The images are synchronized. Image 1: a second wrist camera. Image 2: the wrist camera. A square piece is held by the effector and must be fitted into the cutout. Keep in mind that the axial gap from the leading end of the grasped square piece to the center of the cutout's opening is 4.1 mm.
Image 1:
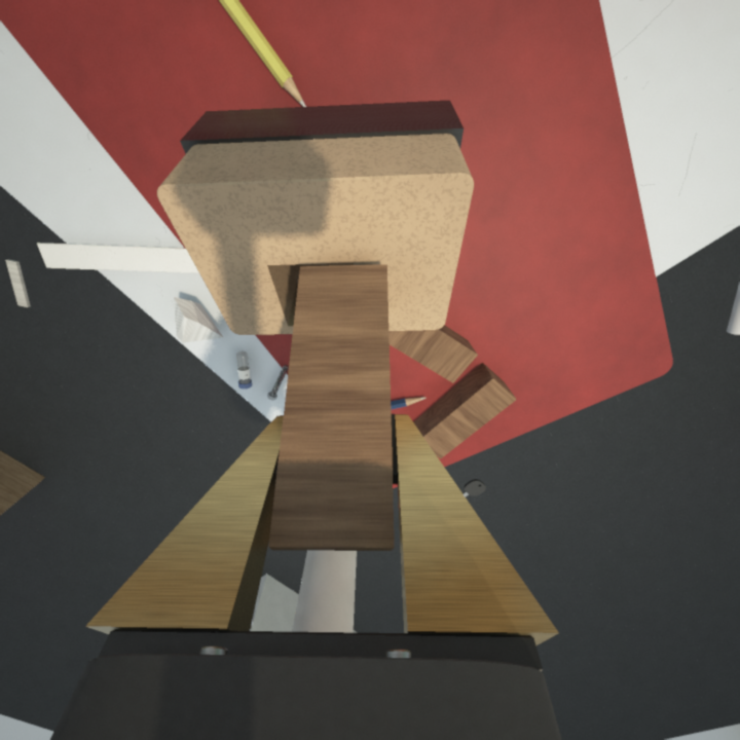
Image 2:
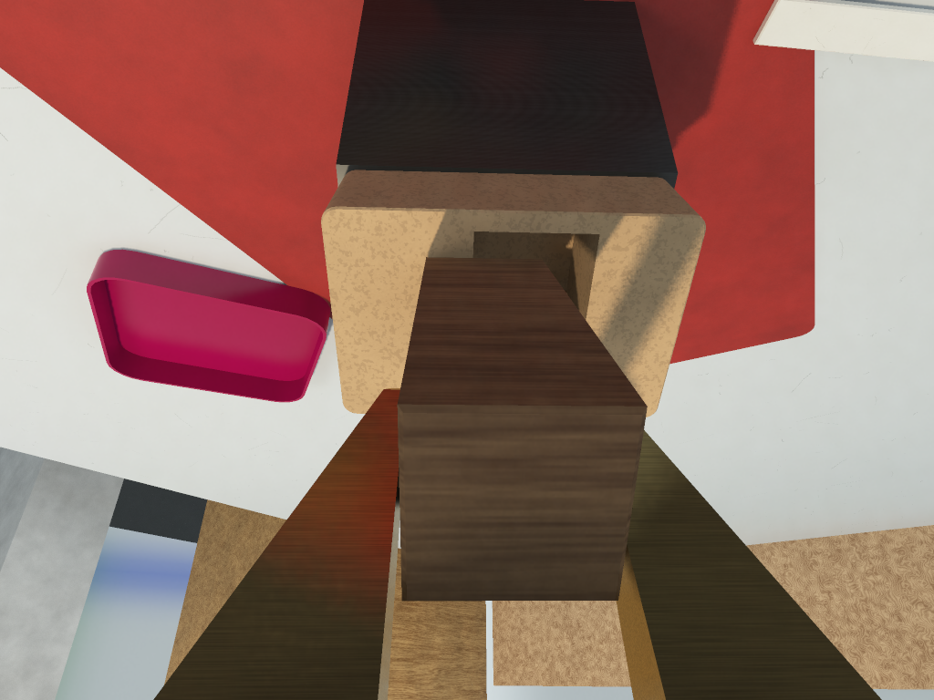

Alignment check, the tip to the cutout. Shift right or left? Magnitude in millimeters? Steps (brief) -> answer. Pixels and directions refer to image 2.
Tip at x=482, y=312, cutout at x=531, y=289
Gap along the axis ≈ 4.1 mm
Pushed straight in, it lands at x=481, y=306
Its miss has a component of 51.4 px left
Scale that way ≈ 3.15 px/mm
Offset = 51.4 / 3.15 = 16.3 mm
Answer: right, 16.3 mm
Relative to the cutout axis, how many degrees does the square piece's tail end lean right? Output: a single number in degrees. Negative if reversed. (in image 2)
+3
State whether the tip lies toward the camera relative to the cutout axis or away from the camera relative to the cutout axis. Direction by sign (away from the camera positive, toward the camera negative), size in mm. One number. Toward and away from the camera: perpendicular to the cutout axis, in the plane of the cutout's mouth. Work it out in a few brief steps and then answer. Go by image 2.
Image 2: tip at x=482, y=312, cutout at x=531, y=289
Image 1: tip at x=347, y=291, cutout at x=317, y=297
Let g be the gap along the axis, d the offset away from image 2's camera, and s the offset to the right in image 2
s ≈ -16.3 mm
In image 2 it looks 3.9 mm out along the axis: 0.47 g + 0.88 d + 0.08 s = 3.9
In image 1 it looks -5.2 mm out along the axis: 0.66 g - 0.67 d + 0.33 s = -5.2
Solving: g = 4.1 mm, d = 3.7 mm
Answer: +3.7
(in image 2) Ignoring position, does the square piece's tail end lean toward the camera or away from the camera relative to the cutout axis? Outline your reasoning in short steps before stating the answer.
Tip at x=482, y=312
50 mm back along its center line: x=493, y=375
If it were straight, that would be at x=488, y=415
The difference has a component of 35.4 px toward the camera
At about 3.31 px/mm, that's 35.4 / 3.31 = 10.7 mm
Its tail end leans asin(10.7 / 50) = 12° that way, so its tip points away from the camera
Answer: toward
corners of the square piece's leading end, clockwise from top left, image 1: x=303, y=266, x=385, y=264, x=384, y=311, x=317, y=312
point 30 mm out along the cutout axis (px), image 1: x=310, y=344
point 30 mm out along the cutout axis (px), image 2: x=542, y=340
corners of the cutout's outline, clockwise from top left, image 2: x=473, y=231, x=599, y=234, x=582, y=340, x=470, y=338
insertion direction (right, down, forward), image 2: [-0.01, -0.55, 0.83]
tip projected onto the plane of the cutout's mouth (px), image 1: x=348, y=285
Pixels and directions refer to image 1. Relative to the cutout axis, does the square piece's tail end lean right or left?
right
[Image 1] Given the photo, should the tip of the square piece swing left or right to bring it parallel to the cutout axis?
right
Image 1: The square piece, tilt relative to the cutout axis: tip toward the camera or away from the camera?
toward
